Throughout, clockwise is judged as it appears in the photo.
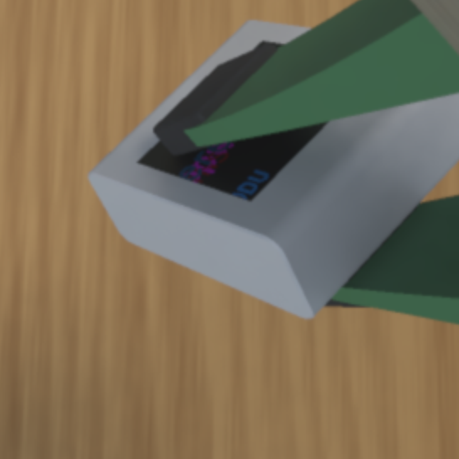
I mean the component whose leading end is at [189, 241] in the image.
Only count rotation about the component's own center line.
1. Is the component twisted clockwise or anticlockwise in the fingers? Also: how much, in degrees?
27 deg clockwise
